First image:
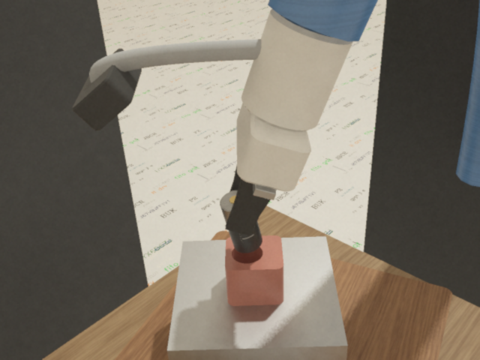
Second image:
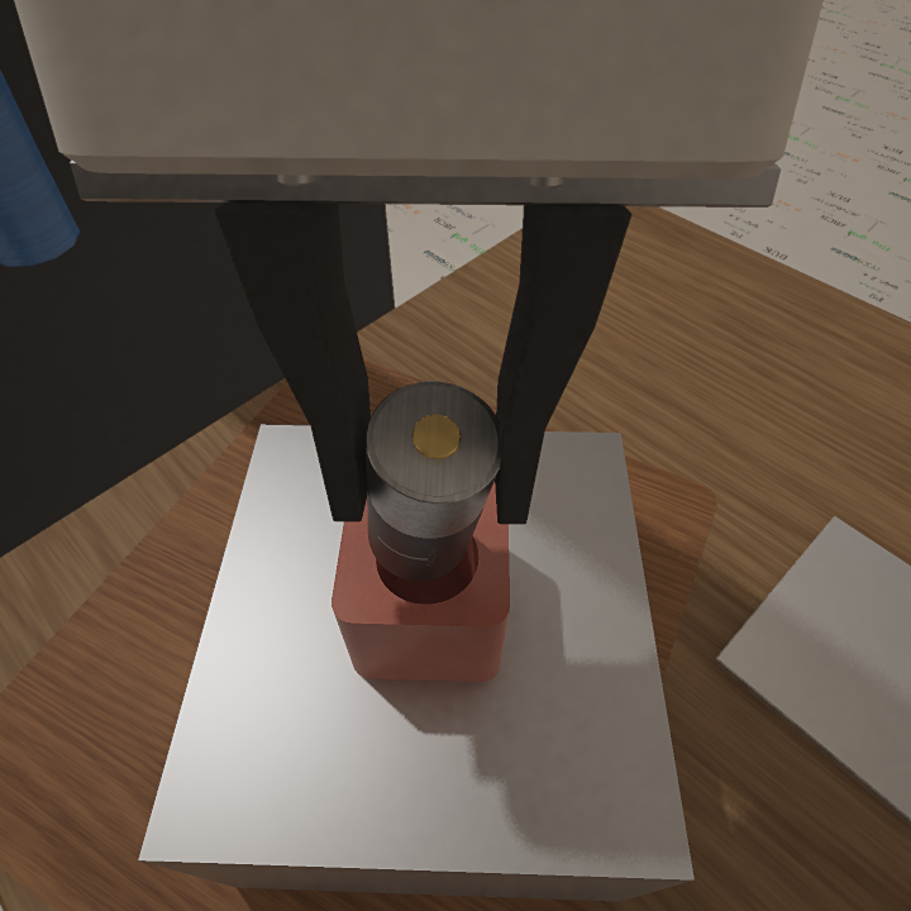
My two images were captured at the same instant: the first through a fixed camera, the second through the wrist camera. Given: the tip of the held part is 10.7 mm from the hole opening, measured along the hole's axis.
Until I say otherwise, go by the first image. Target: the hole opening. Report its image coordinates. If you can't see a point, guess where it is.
[247, 253]
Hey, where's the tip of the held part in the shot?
[248, 242]
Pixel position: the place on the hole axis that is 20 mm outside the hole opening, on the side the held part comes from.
[246, 235]
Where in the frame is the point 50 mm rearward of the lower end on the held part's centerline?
[235, 200]
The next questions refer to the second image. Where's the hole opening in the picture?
[427, 556]
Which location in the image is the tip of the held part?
[419, 531]
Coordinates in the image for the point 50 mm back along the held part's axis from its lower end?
[436, 438]
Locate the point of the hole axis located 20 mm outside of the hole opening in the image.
[424, 516]
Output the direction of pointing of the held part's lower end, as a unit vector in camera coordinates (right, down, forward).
[-0.11, 0.45, 0.88]
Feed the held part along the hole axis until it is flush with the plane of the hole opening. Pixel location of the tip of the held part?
[420, 552]
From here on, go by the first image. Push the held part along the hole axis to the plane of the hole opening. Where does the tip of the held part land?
[248, 251]
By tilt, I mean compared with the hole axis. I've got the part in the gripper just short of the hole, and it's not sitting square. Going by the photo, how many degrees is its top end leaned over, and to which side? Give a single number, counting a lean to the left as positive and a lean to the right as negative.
10°
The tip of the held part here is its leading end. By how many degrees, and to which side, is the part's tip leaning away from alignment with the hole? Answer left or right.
10 degrees, right
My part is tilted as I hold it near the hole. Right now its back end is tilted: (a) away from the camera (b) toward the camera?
b
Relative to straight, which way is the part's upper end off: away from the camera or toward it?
Its upper end is off toward the camera.
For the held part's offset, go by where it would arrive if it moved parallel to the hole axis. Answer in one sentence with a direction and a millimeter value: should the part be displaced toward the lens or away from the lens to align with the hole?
It should be displaced 1.7 mm toward the lens.
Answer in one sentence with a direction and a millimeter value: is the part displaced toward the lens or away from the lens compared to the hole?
It is displaced 1.7 mm away from the lens.
